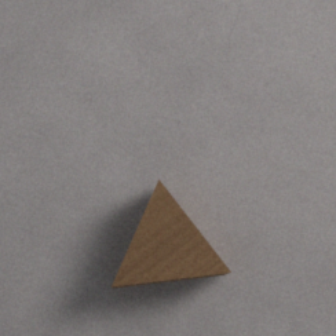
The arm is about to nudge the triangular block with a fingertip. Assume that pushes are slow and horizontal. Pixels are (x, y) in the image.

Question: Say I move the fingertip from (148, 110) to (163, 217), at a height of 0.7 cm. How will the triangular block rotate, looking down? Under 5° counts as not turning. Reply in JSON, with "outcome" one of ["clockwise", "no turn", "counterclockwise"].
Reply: {"outcome": "no turn"}
